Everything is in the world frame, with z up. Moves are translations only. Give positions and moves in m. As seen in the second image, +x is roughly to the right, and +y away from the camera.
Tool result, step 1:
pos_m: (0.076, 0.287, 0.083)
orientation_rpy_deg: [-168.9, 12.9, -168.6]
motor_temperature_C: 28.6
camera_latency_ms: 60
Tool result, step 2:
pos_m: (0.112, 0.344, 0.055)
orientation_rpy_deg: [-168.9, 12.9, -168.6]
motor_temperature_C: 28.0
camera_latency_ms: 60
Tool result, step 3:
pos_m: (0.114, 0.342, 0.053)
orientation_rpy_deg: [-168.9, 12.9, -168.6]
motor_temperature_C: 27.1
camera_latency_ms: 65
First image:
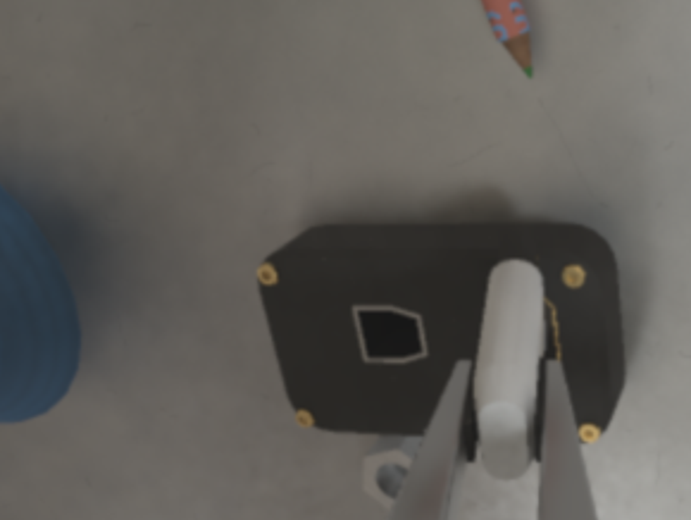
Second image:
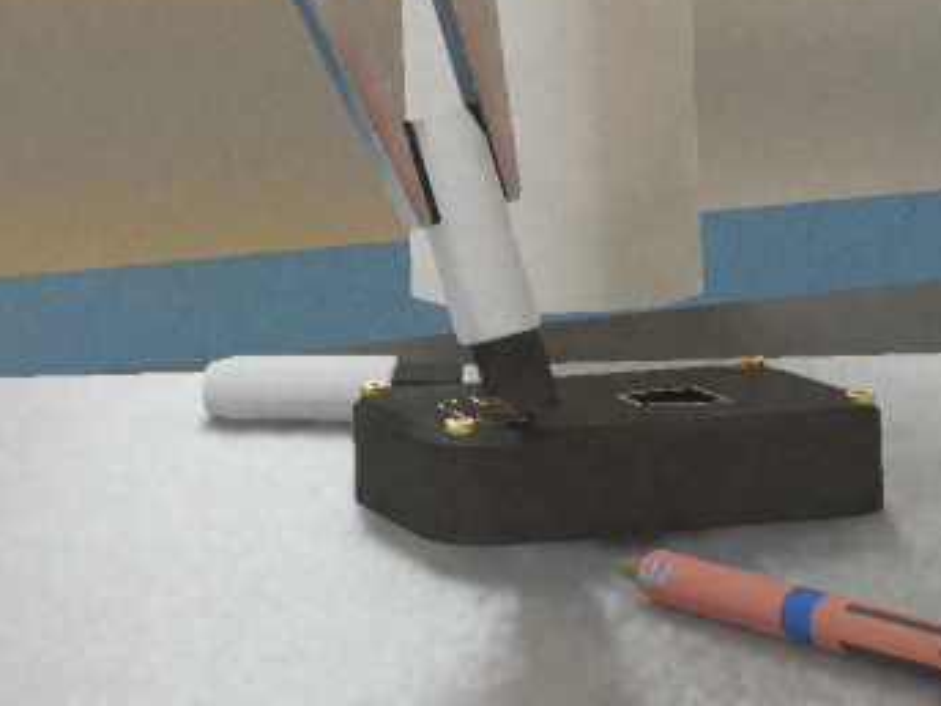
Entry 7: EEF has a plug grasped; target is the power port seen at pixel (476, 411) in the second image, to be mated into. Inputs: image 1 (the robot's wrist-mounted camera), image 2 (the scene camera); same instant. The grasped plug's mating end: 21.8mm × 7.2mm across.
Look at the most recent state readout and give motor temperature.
27.1 C

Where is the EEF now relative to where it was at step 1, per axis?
(0.038, 0.055, -0.030)

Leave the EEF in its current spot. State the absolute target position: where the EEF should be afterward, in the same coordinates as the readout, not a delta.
(0.114, 0.342, 0.053)
